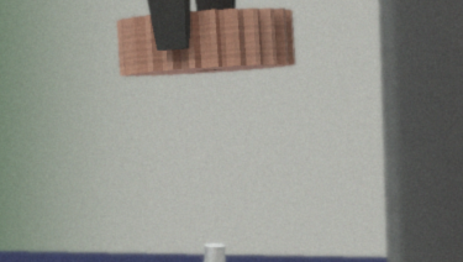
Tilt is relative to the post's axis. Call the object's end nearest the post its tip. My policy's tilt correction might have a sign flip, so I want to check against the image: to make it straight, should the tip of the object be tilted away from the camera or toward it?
The tip should be tilted away from the camera.
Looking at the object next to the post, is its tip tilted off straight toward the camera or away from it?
Its tip is tilted off toward the camera.
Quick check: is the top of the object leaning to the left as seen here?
Yes.
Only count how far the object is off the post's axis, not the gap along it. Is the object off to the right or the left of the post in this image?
The left
